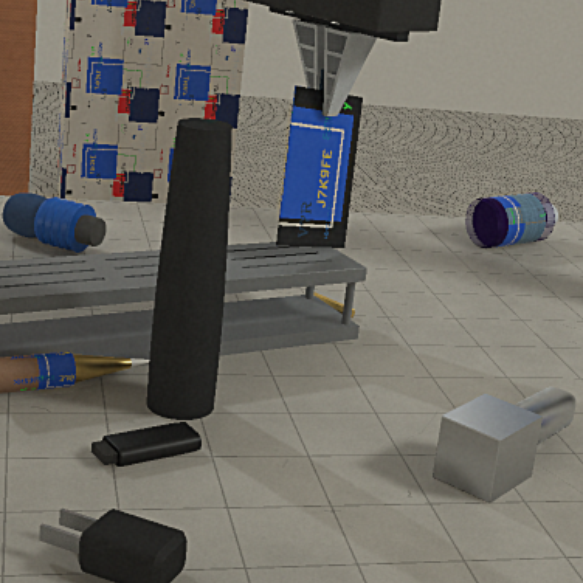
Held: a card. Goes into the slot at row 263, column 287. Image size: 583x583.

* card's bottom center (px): (311, 246)
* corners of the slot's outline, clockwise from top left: (241, 266), (330, 259), (332, 261), (243, 268)
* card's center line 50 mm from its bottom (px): (322, 156)
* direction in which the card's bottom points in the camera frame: [-0.12, 0.99, 0.06]
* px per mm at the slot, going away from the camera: 0.6
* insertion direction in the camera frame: [-0.12, 0.95, 0.28]
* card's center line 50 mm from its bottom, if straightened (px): (321, 159)
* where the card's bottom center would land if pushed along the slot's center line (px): (310, 257)
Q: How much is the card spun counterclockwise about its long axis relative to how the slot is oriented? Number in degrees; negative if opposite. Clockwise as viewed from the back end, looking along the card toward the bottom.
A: 14
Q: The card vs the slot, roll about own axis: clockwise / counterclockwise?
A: counterclockwise
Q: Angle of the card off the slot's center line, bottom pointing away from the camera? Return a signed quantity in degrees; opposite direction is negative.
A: -13
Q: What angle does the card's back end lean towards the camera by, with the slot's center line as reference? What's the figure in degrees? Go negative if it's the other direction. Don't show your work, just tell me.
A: -13
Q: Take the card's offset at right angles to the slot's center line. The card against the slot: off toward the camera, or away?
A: away
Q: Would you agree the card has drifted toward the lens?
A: No
